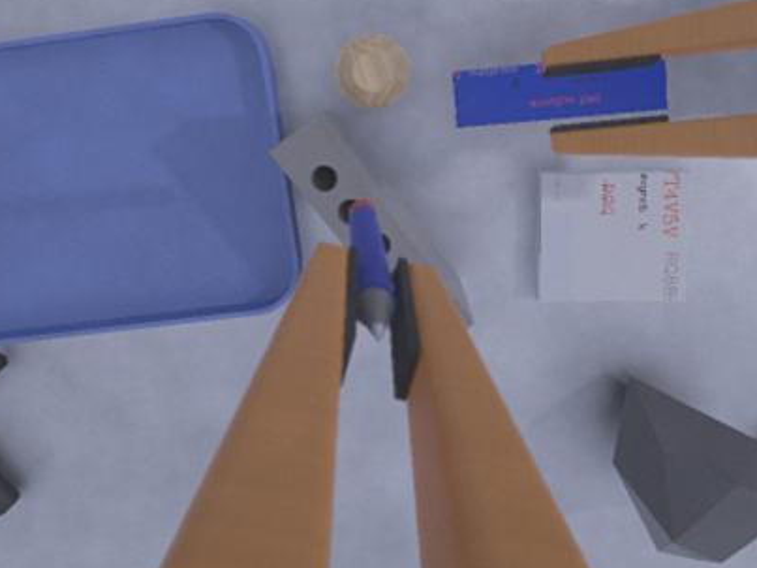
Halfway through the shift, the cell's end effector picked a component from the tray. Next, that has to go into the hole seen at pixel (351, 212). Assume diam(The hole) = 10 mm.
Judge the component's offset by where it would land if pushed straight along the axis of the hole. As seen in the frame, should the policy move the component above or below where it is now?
Below
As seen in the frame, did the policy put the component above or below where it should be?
Above
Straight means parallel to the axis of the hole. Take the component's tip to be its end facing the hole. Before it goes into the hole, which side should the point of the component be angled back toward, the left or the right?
It should be angled back toward the right.
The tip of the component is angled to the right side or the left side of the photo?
It is angled to the left side.
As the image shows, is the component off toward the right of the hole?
Yes
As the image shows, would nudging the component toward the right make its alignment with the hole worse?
Yes
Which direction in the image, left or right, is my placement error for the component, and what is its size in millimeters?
Right, 5 mm
